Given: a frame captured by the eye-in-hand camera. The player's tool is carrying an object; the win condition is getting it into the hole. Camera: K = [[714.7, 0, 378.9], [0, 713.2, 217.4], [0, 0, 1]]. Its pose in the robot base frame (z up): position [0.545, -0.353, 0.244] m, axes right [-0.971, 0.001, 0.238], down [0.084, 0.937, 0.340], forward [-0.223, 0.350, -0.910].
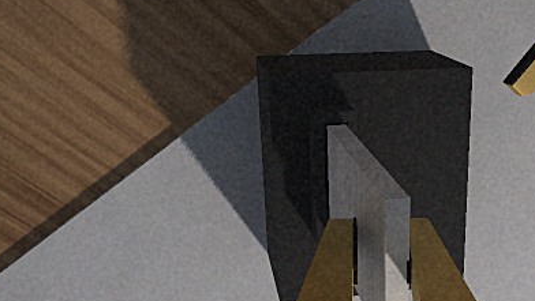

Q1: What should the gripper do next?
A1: It's lined up and straight, so push it straight in.
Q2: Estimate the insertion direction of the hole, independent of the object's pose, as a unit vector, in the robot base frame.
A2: [0.00, 0.00, -1.00]
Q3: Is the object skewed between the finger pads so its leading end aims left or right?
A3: Left
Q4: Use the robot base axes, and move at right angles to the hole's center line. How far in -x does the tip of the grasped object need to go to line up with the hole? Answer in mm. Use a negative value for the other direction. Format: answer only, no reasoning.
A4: -0.1
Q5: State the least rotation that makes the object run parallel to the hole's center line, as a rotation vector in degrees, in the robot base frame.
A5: [0, 0, 0]
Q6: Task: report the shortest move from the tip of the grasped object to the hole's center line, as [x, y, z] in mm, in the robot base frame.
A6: [0.1, -0.1, 0.0]
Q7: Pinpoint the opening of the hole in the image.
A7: [336, 181]
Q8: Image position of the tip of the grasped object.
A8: [337, 181]
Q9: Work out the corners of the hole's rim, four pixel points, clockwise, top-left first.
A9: [325, 124], [345, 123], [347, 234], [328, 236]
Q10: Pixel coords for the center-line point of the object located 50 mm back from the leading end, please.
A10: [378, 246]
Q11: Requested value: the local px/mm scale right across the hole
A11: 3.4
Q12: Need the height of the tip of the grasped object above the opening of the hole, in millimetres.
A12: 0.2 mm
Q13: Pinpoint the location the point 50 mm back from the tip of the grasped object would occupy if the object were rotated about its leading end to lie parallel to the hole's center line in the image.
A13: [378, 246]
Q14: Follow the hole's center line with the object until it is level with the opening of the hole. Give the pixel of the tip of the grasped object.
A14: [337, 181]
